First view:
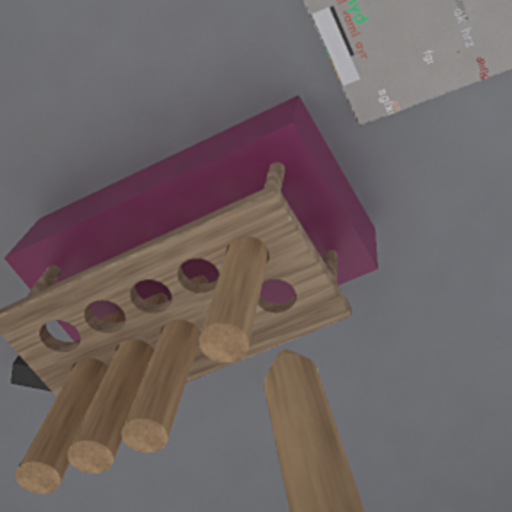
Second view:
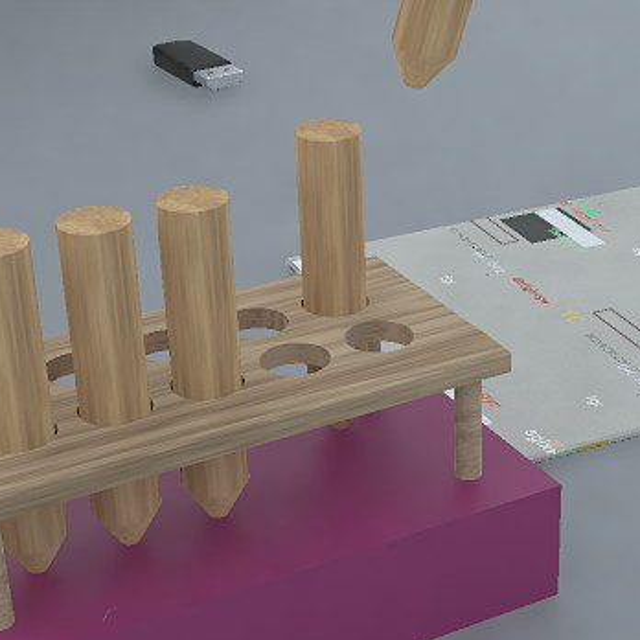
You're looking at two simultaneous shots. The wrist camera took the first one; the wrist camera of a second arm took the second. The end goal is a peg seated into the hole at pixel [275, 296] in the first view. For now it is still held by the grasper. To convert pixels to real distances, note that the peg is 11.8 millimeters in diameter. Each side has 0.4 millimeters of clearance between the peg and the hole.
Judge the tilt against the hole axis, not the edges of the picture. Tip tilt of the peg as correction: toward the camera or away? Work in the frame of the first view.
As correction, the tip should be tilted 7° toward the camera.
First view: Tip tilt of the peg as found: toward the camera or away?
As found, the tip is tilted 7° away from the camera.
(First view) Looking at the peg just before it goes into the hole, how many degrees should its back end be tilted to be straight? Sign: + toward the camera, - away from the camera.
-7°
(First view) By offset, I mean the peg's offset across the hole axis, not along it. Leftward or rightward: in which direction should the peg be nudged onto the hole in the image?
Leftward
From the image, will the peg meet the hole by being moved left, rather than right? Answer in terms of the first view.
Yes
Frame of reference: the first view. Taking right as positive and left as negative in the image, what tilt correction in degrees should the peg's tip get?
16°
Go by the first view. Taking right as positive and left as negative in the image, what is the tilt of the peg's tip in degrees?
-16°
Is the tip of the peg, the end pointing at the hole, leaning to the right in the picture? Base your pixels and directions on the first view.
No
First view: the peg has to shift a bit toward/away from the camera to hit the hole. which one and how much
away, 18.9 mm
